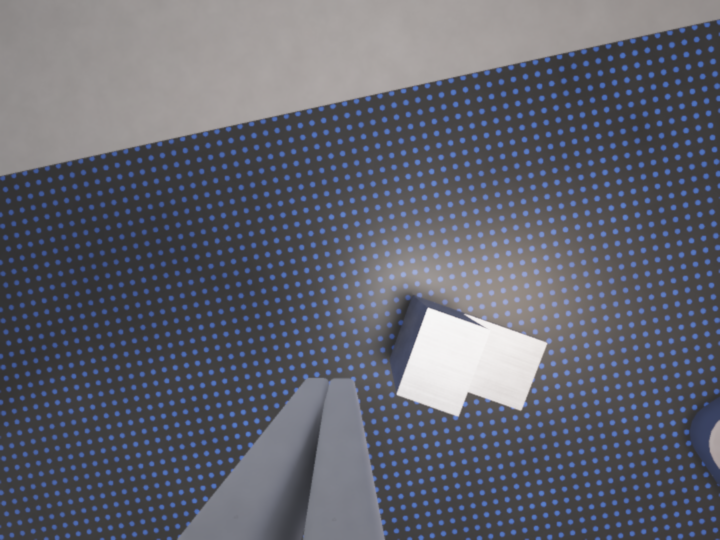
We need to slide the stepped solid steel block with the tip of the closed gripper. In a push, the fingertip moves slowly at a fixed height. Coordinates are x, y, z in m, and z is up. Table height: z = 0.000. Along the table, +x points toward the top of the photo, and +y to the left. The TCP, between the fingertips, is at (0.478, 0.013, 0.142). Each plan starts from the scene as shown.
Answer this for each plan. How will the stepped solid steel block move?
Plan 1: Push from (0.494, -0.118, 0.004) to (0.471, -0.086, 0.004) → It slides, and turns clockwise by about 30° (seen from above).
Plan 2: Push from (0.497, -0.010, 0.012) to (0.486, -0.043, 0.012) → It slides, and turns clockwise by about 15° (seen from above).
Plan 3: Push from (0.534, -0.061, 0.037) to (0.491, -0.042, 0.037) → It slides, and turns counterclockwise by about 20° (seen from above).
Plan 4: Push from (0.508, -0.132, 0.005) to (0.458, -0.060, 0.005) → It slides, and turns clockwise by about 50° (seen from above).
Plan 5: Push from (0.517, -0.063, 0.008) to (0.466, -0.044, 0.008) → It slides, and turns counterclockwise by about 20° (seen from above).
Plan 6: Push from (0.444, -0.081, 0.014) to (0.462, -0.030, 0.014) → It slides, and turns clockwise by about 40° (seen from above).
